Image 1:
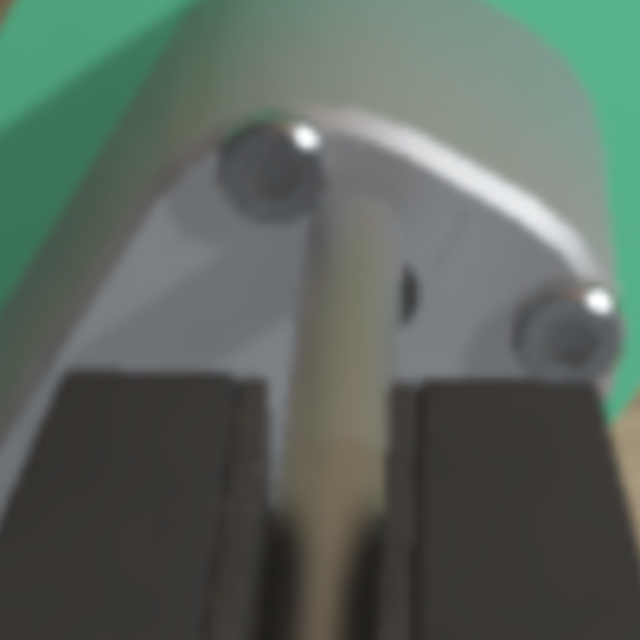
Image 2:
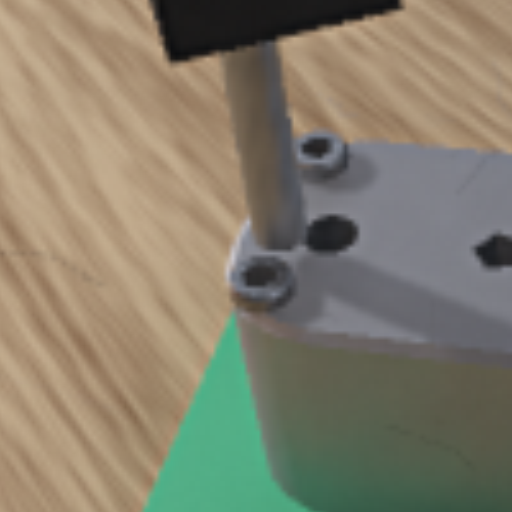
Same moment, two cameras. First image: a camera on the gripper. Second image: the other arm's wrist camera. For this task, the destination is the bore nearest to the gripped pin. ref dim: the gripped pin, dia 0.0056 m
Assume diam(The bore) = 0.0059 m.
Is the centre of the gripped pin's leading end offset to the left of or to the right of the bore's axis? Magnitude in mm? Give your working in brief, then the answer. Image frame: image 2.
Tip at (281, 238), bore at (330, 234)
Gap along the axis ≈ 1.8 mm
Pushed straight in, it lands at (284, 251)
Its miss has a component of 48.1 px to the left
Scale that way ≈ 9.86 px/mm
Offset = 48.1 / 9.86 = 4.9 mm
Answer: 4.9 mm left

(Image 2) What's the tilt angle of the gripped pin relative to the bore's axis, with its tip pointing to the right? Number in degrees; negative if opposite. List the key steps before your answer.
Tip at (281, 238)
20 mm back along its center line: (253, 77)
If it were straight, that would be at (253, 77)
The difference has a component of 0.0 px to the left
At about 10.73 px/mm, that's 0.0 / 10.73 = 0.0 mm
Its rear end leans asin(0.0 / 20) = 0° that way
Answer: 0

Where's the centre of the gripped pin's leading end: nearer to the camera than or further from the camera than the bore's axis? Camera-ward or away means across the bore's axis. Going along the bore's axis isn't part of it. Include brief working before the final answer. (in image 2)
Image 2: tip at (281, 238), bore at (330, 234)
Image 1: tip at (355, 230), bore at (370, 294)
Let g be the gap along the axis, d the offset away from image 2's camera, and s the offset to the right in image 2
s ≈ -4.9 mm
In image 2 it looks 0.3 mm out along the axis: 0.75 g + 0.66 d + 0.01 s = 0.3
In image 1 it looks -1.1 mm across the axis (right is positive): 1.0 d - 0.08 s = -1.1
Solving: g = 1.8 mm, d = -1.5 mm
Answer: nearer
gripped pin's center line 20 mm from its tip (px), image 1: (340, 401)
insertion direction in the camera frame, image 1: [-0.05, -0.37, 0.93]
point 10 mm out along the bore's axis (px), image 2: (318, 158)
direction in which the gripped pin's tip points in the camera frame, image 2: [0.05, 0.83, 0.55]
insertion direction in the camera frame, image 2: [0.05, 0.83, 0.55]
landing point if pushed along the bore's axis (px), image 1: (356, 217)

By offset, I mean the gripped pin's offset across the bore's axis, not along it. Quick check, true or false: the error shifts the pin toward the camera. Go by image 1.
True
